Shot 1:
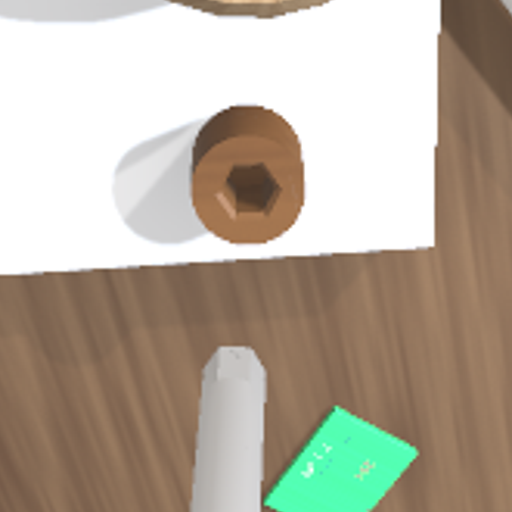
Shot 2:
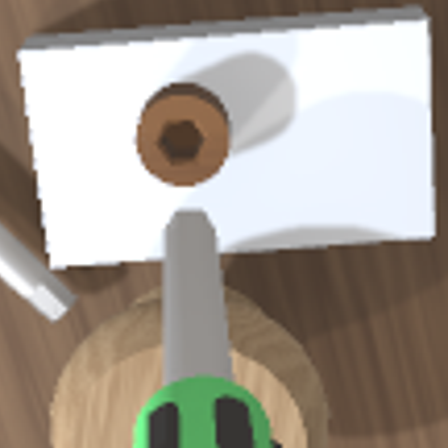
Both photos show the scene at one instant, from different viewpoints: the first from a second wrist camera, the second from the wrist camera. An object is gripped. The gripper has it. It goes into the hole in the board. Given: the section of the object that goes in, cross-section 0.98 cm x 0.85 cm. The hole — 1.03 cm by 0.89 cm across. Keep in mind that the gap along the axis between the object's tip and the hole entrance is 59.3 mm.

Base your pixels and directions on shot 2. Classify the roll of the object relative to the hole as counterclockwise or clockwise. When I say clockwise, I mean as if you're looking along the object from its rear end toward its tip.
Clockwise
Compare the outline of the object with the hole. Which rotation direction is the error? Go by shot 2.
Clockwise
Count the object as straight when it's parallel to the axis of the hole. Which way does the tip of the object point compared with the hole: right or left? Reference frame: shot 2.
Left
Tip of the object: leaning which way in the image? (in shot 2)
Left
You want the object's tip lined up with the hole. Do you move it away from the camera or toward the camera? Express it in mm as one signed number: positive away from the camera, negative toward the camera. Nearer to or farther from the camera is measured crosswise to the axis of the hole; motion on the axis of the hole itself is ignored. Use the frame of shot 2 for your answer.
-0.4
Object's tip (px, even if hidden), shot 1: [234, 368]
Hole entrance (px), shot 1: [248, 192]
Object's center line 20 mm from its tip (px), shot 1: [229, 444]
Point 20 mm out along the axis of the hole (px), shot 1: [250, 246]
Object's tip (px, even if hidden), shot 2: [189, 229]
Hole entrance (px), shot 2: [182, 141]
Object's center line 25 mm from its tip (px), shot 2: [192, 276]
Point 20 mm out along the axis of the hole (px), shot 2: [180, 166]
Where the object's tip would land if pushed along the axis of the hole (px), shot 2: [196, 144]
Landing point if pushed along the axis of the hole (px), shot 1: [232, 188]
